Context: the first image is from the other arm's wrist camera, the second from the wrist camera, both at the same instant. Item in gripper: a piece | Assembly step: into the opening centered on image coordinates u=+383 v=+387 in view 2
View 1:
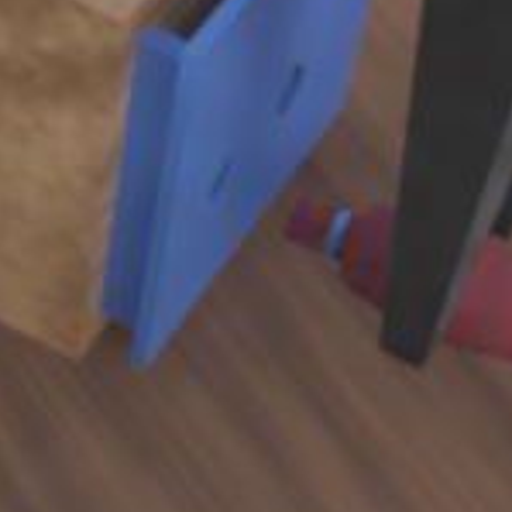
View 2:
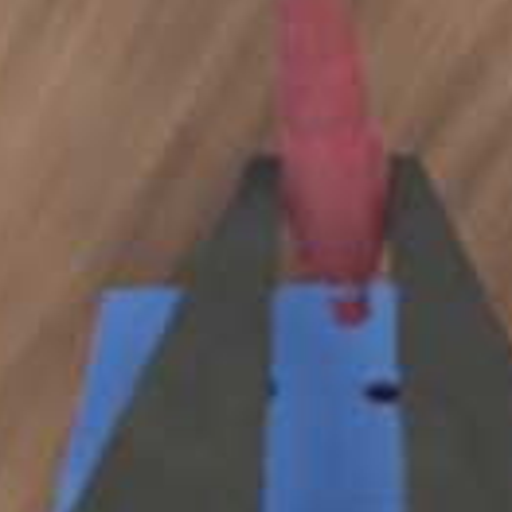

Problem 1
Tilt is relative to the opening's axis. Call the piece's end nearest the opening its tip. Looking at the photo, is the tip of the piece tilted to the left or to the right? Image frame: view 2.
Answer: To the right.
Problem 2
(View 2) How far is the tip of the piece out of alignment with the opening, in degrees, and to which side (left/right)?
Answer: 5 degrees, right
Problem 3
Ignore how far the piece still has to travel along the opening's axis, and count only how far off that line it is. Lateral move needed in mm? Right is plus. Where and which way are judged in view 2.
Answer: 3.9 mm
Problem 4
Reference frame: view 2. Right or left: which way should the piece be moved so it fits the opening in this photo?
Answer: right
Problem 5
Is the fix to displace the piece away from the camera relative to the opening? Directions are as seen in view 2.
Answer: No
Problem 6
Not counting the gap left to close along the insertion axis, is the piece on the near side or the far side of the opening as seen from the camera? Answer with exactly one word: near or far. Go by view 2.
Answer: far
